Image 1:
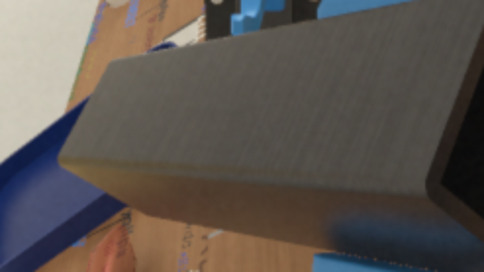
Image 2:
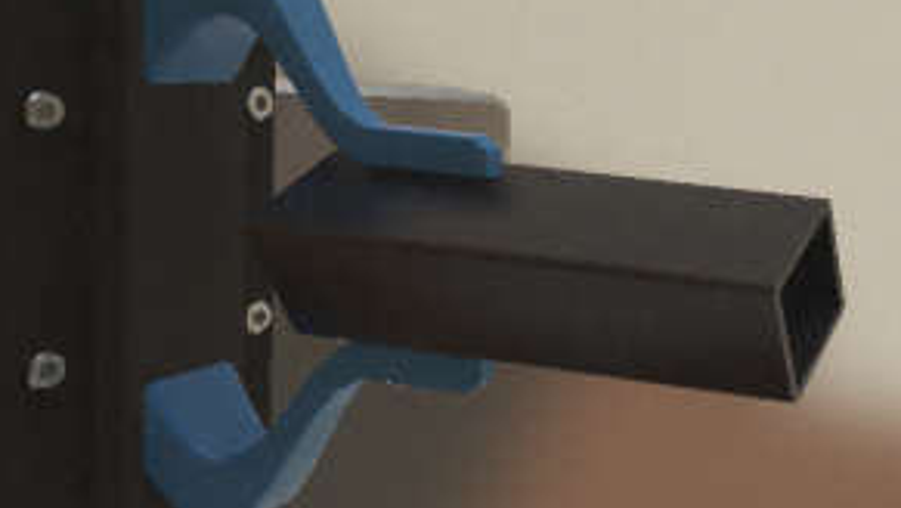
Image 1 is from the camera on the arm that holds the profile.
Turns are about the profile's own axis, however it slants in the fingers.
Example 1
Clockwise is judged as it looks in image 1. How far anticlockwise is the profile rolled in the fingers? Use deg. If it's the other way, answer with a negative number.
-29
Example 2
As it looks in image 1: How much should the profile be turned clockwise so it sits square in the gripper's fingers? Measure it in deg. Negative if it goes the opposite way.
-29
